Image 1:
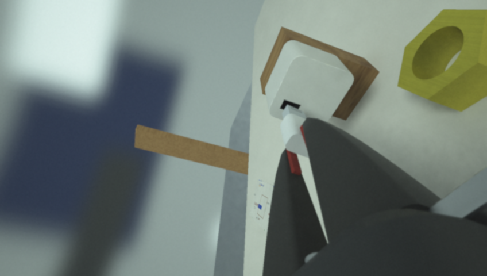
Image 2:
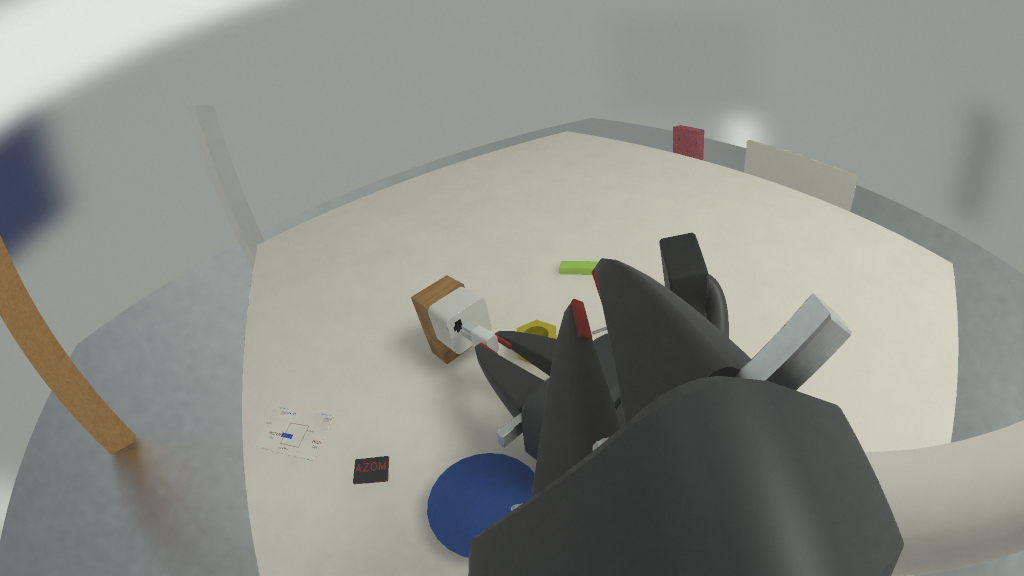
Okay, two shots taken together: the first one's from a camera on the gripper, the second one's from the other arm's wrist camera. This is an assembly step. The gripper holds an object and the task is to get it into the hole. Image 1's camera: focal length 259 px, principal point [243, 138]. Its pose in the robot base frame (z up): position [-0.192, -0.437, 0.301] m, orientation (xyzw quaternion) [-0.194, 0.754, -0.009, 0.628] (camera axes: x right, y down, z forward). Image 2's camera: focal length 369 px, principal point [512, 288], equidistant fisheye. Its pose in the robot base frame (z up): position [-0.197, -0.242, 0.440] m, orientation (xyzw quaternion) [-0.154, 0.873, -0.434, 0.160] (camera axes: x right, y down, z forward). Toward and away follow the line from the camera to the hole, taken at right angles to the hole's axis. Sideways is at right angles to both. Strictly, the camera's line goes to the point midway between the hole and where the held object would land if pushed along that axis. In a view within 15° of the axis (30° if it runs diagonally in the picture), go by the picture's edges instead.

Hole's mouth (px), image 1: [290, 106]
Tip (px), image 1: [292, 112]
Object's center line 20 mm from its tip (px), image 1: [298, 130]
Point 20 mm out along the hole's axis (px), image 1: [295, 123]
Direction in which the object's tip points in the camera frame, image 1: [0.01, -0.58, 0.82]
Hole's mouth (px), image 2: [459, 325]
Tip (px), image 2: [465, 329]
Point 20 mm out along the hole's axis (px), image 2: [473, 335]
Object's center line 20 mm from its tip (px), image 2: [480, 338]
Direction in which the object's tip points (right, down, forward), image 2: [-0.70, -0.30, 0.65]
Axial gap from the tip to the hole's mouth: 8.1 mm
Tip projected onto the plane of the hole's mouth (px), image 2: [459, 325]
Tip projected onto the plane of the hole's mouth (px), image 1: [290, 105]
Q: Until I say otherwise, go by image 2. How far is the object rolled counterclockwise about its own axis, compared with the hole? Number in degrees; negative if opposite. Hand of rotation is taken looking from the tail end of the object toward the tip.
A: -5
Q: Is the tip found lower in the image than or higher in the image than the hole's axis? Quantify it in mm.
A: 0.7 mm higher
